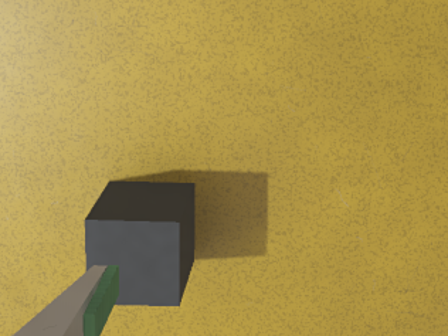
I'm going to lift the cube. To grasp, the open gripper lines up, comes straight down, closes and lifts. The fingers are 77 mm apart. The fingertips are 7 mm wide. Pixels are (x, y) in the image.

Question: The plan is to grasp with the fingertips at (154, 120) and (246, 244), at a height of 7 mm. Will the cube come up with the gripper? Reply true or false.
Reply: false
